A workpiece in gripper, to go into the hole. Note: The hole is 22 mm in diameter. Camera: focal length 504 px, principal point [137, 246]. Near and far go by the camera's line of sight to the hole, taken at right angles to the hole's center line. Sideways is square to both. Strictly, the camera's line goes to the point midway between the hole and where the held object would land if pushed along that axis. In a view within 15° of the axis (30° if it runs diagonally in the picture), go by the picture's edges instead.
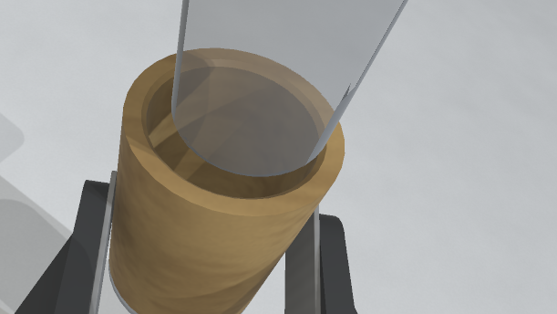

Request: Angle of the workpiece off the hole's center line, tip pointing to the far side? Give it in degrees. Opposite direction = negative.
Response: +6.4
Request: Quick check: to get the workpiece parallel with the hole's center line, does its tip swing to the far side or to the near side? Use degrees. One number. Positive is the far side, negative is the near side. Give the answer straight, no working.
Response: -6.4
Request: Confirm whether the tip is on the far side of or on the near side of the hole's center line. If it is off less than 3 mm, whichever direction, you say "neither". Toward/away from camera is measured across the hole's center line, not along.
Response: neither
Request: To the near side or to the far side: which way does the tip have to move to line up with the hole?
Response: Far side
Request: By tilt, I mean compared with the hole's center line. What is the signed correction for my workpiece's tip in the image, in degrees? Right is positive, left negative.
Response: -2.5°
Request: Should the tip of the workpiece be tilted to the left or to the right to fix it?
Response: The tip should be tilted to the left.
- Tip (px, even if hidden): [249, 114]
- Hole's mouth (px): [234, 122]
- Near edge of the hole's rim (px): [209, 187]
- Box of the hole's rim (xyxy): [146, 62, 321, 194]
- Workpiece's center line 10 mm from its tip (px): [271, 47]
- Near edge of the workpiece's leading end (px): [229, 170]
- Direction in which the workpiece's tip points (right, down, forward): [-0.02, 0.43, 0.90]
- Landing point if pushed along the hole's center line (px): [241, 135]
